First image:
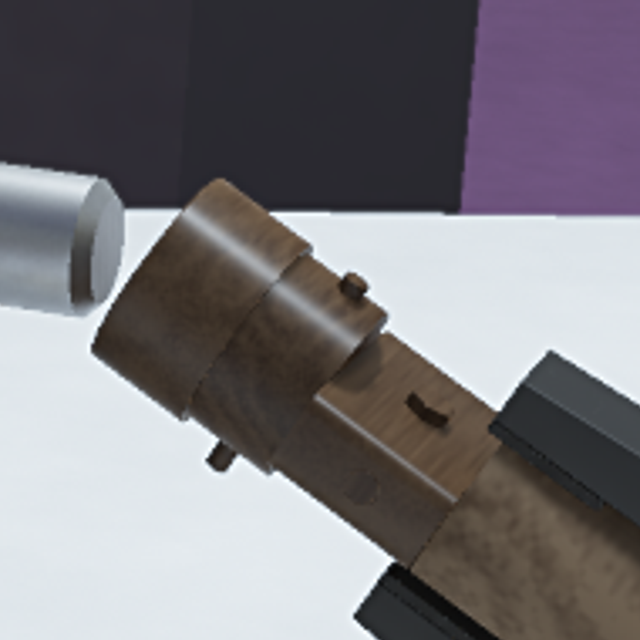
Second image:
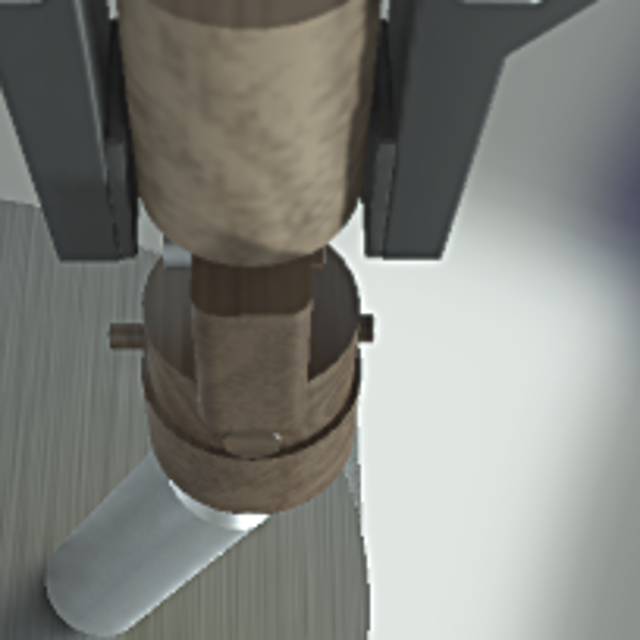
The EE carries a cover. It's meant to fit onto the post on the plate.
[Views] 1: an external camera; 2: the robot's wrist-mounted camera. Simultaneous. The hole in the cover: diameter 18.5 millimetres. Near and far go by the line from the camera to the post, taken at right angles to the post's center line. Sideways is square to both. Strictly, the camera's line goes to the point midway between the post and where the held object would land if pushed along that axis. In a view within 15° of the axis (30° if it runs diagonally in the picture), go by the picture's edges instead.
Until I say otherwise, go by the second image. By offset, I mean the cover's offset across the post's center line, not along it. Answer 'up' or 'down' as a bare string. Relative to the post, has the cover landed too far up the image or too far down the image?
up
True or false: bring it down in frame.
True
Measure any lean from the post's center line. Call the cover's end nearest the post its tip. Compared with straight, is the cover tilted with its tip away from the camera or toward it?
It's tilted with its tip away from the camera.
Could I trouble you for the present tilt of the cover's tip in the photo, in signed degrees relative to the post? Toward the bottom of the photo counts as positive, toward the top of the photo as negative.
+23°
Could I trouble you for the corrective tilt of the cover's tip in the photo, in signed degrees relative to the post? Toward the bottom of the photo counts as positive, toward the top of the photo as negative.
-23°
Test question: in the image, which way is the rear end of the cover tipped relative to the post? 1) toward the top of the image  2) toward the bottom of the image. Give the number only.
1
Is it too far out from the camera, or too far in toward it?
Too far out from the camera, 1.4 mm.
